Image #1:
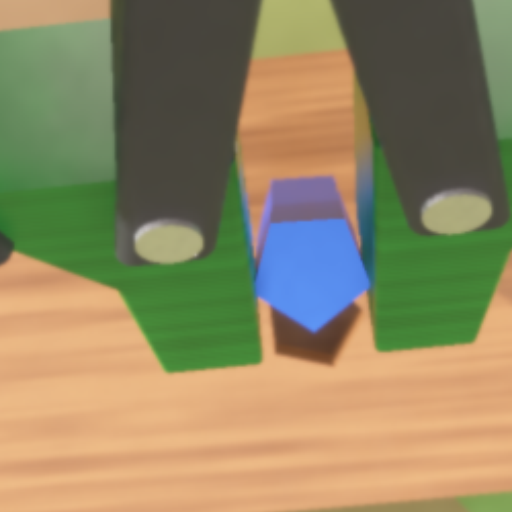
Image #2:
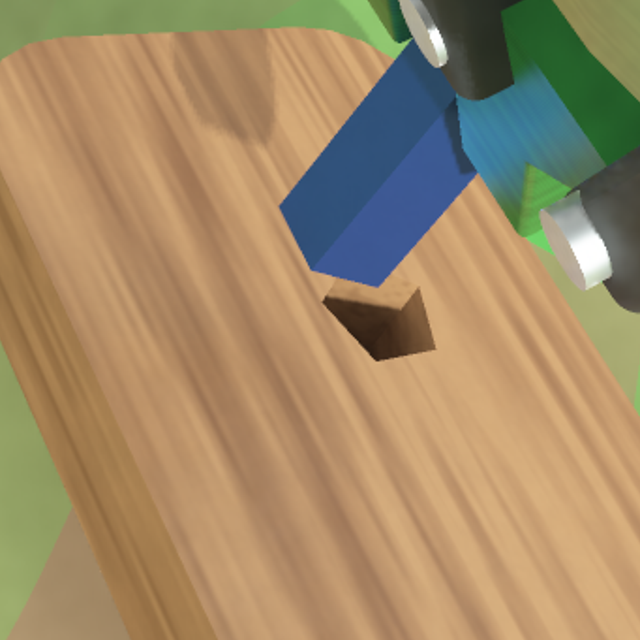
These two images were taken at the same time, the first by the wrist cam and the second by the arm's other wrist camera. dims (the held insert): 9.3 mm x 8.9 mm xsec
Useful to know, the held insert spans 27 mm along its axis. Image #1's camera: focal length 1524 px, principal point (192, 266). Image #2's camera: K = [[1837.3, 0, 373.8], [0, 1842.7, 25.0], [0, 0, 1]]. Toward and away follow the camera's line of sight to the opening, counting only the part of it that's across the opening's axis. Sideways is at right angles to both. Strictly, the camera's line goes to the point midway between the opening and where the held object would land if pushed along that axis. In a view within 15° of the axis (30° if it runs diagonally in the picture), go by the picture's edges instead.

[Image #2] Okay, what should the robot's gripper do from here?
Tilt the held insert's tail end 3 degrees left and 4 degrees to the near side, pivoting on its leading end. Twist it 20 degrees counterclockwise, as seen from its tail end. Move the held insert 6.2 mm right and 9.5 mm to the far side. Then slide it straight in.
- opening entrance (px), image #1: (313, 319)
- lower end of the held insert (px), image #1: (304, 218)
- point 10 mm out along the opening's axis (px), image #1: (316, 332)
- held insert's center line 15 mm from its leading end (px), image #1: (307, 245)
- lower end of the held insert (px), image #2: (335, 237)
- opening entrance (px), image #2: (381, 310)
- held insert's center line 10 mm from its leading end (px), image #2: (408, 149)
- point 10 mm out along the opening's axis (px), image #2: (439, 234)
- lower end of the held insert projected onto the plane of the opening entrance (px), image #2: (269, 330)
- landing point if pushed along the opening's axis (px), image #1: (302, 211)
